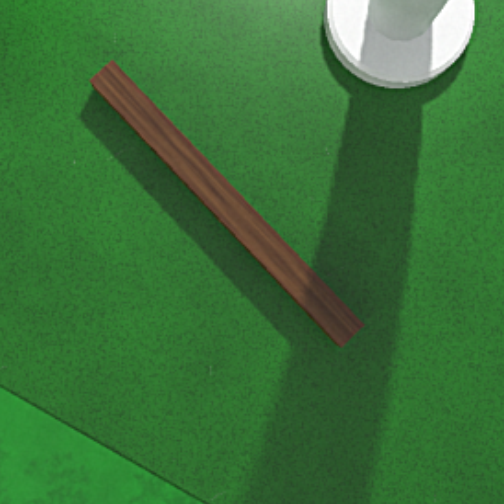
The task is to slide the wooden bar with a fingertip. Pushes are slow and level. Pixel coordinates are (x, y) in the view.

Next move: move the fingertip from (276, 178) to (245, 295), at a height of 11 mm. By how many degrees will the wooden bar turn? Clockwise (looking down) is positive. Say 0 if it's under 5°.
21
